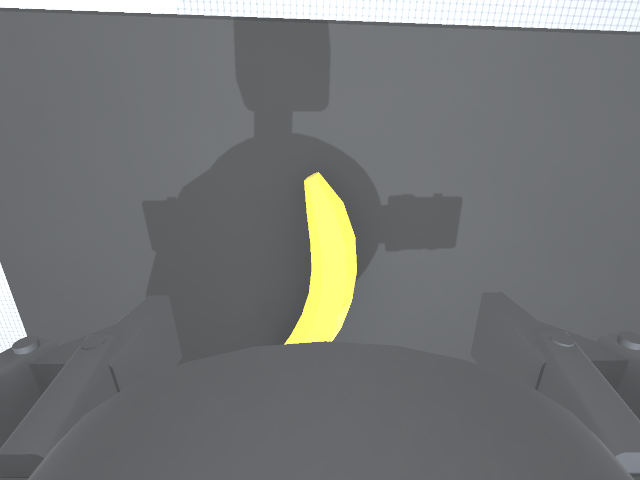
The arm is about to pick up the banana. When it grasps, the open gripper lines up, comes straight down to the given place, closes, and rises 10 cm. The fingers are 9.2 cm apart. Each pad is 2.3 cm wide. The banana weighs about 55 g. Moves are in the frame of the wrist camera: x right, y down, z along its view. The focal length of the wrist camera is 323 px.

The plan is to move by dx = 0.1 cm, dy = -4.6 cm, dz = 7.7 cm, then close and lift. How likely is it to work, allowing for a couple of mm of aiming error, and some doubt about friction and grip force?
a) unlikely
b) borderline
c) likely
b
